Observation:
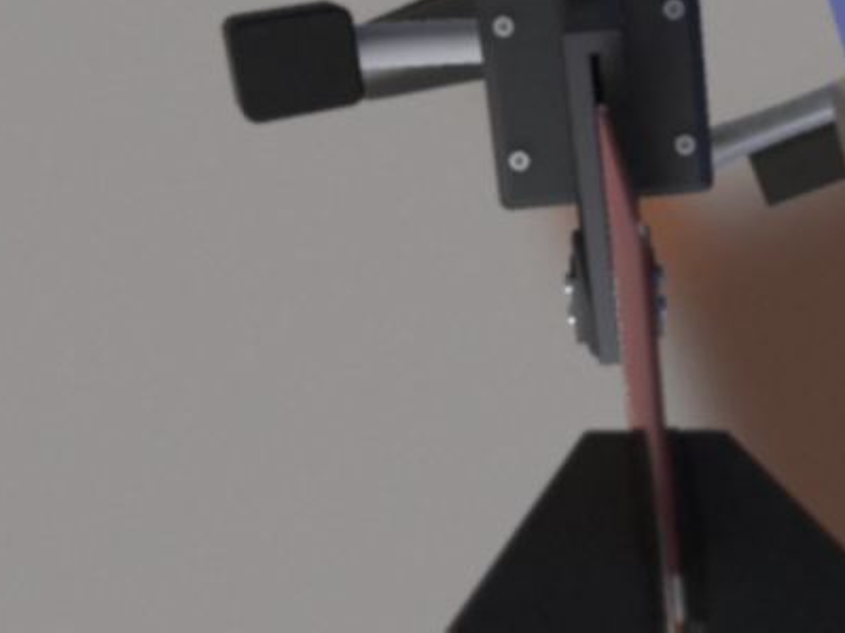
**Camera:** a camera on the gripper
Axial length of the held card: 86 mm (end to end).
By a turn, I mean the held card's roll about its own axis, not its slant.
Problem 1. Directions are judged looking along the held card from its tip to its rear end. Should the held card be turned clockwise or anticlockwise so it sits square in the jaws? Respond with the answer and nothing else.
anticlockwise
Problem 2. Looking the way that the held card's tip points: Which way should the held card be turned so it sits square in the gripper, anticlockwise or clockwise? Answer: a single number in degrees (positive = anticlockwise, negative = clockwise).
-5
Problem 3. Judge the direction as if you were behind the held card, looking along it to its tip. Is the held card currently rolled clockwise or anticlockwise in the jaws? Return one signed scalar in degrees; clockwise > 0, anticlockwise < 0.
-5
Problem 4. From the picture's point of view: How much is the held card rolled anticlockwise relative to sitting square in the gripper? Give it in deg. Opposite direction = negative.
5
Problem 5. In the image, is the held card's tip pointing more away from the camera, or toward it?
away
